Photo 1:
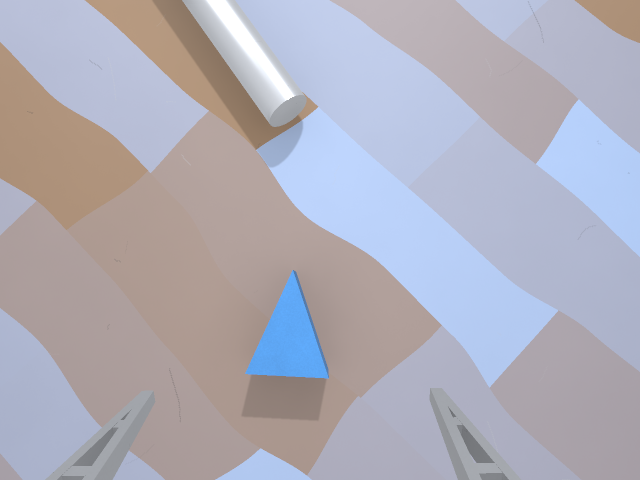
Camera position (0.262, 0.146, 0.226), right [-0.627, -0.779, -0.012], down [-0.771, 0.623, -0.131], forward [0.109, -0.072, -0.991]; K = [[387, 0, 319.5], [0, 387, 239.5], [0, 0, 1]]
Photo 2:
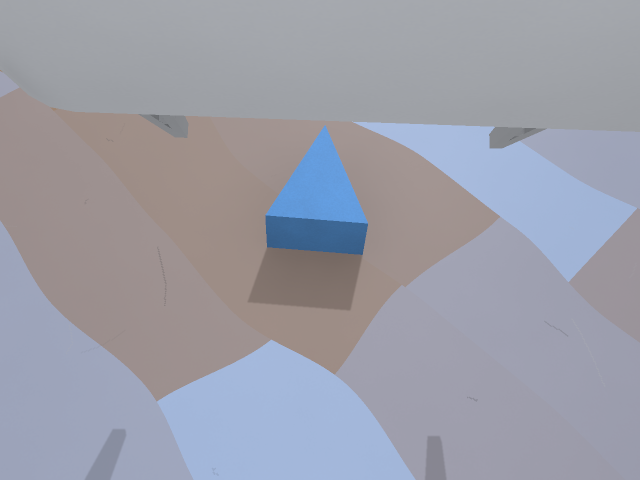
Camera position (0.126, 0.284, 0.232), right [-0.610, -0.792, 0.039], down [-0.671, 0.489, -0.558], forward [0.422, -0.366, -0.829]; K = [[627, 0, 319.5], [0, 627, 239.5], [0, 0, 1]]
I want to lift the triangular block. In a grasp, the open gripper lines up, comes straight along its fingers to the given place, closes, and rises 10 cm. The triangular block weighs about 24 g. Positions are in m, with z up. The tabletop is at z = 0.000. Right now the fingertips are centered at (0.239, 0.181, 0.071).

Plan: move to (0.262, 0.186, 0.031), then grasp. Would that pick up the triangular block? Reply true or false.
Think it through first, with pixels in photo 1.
Open fingertips: (154, 343) and (369, 341)
Their height above the table: 0.031 m
Way in: clear.
Between the pads: nothing. They close 0.007 m short of it.
Answer: false

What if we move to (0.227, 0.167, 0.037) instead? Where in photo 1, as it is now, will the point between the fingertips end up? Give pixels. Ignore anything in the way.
(336, 378)

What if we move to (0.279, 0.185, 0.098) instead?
(197, 327)
